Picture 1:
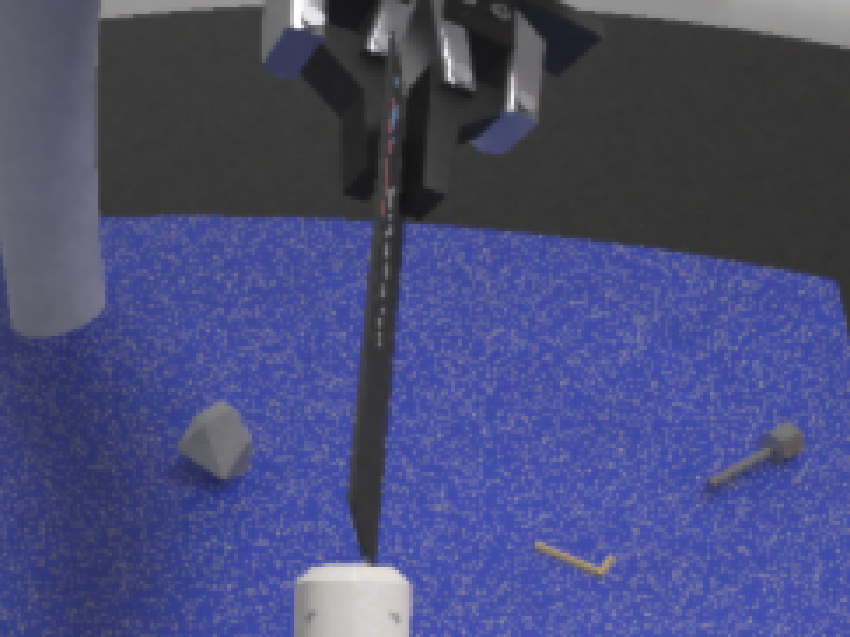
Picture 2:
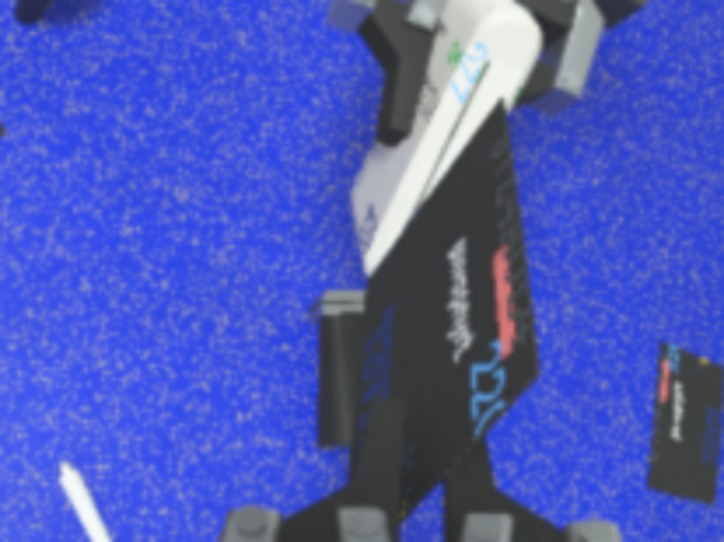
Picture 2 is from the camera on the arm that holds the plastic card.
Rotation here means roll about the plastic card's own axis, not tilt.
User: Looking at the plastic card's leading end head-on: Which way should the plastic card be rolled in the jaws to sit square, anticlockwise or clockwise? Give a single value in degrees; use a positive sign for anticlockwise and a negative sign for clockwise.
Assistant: -30

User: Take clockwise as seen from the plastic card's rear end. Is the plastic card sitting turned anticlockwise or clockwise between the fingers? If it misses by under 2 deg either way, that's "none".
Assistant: clockwise

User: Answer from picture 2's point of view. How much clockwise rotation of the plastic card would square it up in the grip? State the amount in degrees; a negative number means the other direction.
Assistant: -30
